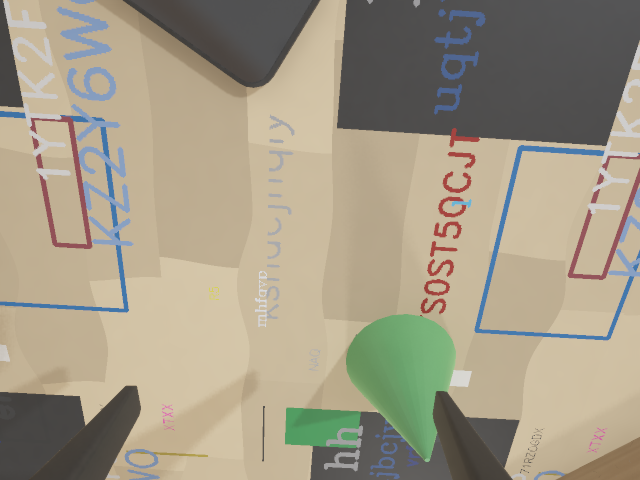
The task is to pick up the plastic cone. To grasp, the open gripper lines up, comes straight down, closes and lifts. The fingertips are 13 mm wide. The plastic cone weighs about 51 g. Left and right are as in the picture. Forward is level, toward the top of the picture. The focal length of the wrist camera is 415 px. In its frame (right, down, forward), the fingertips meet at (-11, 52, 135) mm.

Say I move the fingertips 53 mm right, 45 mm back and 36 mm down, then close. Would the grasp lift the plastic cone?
Yes

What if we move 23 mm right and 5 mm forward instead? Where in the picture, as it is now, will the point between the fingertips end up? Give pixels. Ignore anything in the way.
(357, 388)

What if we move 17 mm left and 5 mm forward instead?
(232, 387)

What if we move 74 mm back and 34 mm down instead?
(297, 472)

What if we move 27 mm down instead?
(292, 349)
